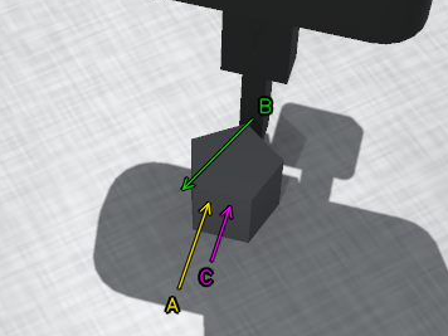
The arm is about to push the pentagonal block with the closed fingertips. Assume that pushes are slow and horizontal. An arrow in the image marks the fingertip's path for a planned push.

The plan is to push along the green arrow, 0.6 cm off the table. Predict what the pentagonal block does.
It slides, and turns counterclockwise by about 25° (seen from above).
